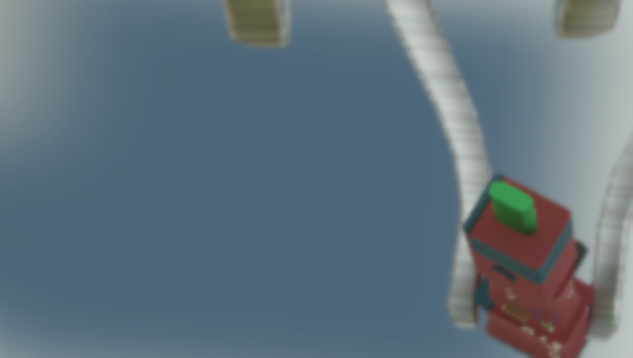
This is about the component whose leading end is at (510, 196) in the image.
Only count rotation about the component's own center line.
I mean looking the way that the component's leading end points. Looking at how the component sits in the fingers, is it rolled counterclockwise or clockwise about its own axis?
Counterclockwise

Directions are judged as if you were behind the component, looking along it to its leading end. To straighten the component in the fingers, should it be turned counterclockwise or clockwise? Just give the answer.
Clockwise

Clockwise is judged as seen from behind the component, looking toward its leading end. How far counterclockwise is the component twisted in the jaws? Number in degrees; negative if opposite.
+23
